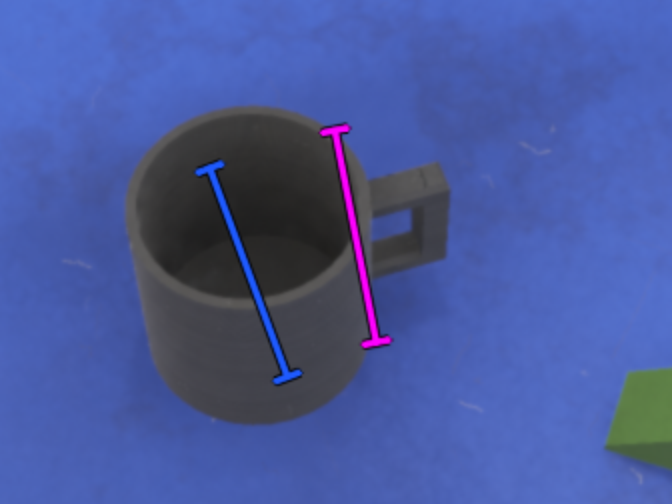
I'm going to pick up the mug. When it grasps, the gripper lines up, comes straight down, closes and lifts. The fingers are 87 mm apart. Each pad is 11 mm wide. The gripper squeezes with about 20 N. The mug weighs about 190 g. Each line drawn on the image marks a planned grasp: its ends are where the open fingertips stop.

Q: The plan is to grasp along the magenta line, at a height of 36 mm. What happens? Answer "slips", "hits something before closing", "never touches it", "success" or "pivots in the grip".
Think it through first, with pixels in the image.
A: Open fingertips: [334, 130] and [376, 342]
Way in: clear.
The fingers overlap it by 41 mm from their tips.
Width at the pads: 35 mm
Once gripped, the pads press on it head-on.
Weight: about 190 g
Center of mass: [272, 273], 29 mm horizontally from the middle of where it's gripped
The pads can hold that.
Answer: success
